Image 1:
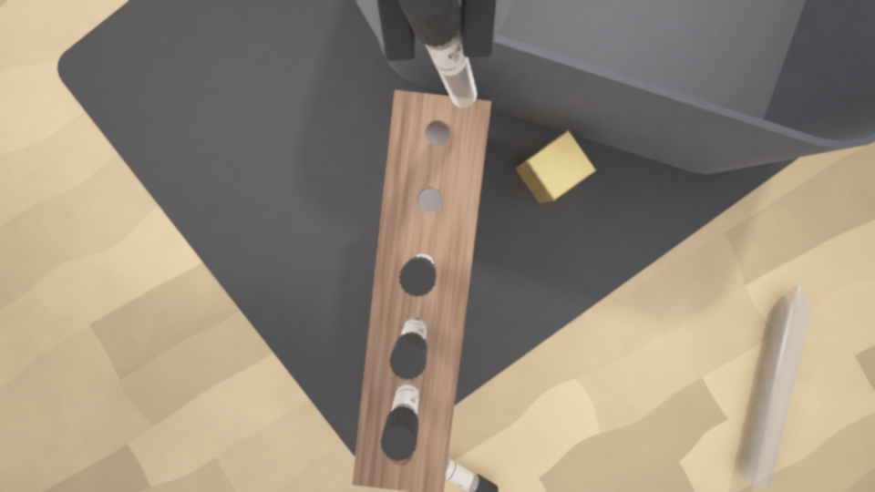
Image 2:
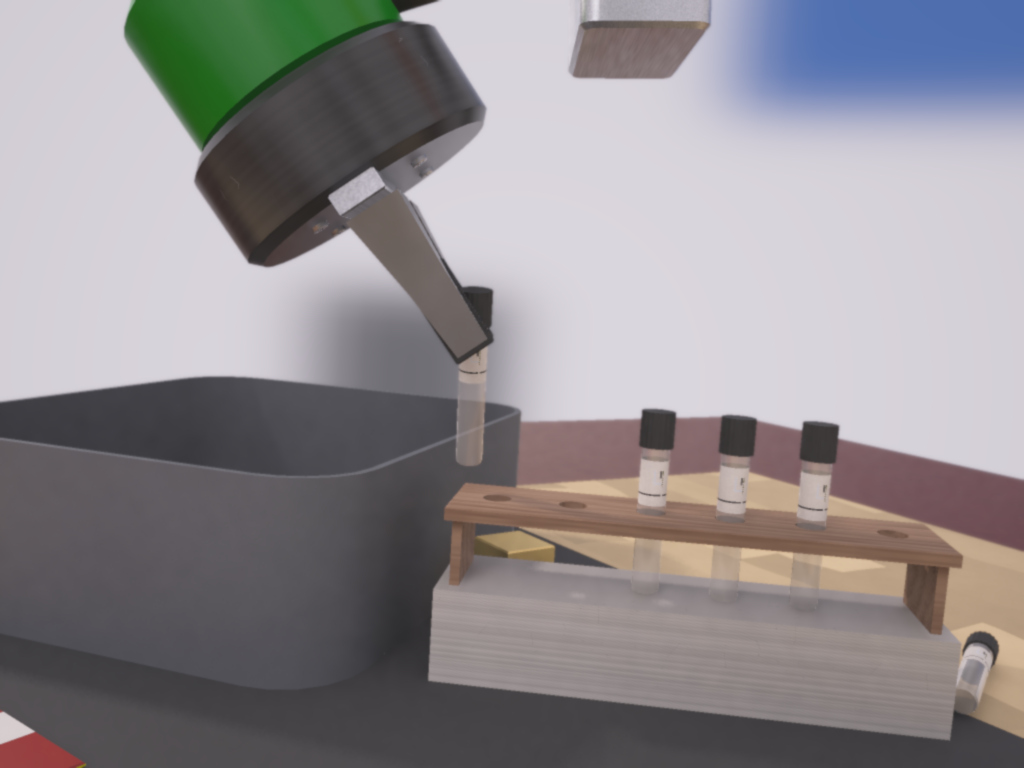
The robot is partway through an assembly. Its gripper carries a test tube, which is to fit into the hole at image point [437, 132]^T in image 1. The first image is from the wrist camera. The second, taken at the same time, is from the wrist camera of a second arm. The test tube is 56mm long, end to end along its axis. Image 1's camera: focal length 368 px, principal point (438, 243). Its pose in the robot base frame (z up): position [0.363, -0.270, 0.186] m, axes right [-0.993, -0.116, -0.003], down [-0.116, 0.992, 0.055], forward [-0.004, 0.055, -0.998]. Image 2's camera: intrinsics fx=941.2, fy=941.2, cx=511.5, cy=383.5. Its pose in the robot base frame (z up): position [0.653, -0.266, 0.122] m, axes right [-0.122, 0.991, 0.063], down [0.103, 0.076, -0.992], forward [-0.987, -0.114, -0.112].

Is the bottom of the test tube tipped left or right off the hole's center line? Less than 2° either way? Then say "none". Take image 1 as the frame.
right
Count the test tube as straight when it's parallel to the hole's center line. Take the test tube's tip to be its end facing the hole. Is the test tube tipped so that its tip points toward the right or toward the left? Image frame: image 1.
Its tip points toward the right.
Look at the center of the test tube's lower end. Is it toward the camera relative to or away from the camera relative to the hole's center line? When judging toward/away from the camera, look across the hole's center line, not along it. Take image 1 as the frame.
away
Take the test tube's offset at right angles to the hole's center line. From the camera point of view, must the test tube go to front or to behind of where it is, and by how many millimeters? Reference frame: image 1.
To front, 10.7 mm
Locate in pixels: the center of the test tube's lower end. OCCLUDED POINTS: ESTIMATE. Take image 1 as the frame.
(464, 95)
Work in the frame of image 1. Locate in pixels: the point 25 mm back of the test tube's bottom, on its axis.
(452, 62)
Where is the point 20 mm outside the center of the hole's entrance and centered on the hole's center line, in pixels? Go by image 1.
(437, 116)
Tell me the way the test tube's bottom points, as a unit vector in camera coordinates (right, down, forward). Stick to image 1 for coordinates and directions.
[0.19, -0.05, 0.98]
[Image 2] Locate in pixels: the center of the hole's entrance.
(497, 498)
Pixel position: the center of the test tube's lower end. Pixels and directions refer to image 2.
(468, 461)
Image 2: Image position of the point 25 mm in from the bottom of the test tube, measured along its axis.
(472, 387)
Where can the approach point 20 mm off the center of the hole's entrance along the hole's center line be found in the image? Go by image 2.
(501, 434)
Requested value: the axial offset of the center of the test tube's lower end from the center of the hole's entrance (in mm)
9.3
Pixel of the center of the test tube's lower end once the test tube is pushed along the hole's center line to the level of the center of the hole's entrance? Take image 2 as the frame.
(467, 489)
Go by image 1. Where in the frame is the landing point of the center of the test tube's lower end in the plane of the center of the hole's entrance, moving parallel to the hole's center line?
(462, 104)
